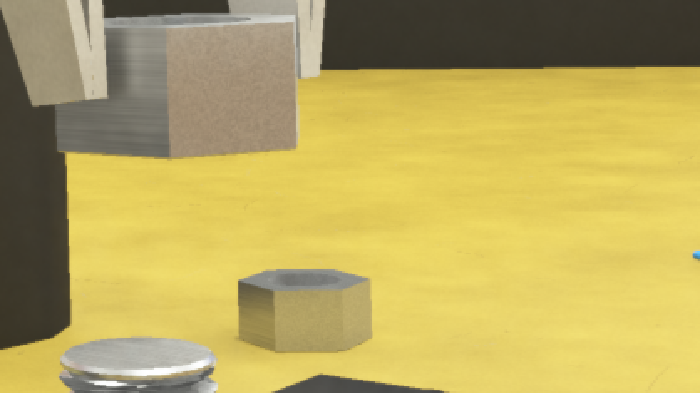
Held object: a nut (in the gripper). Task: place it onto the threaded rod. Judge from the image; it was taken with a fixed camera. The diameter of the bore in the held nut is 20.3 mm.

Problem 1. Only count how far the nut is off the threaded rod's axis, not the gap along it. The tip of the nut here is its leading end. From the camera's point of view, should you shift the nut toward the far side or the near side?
The near side
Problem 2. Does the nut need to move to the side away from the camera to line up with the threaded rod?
No
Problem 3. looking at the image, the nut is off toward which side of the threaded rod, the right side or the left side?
the right side
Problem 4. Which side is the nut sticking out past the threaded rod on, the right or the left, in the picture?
right
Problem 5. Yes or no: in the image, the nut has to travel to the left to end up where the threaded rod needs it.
Yes
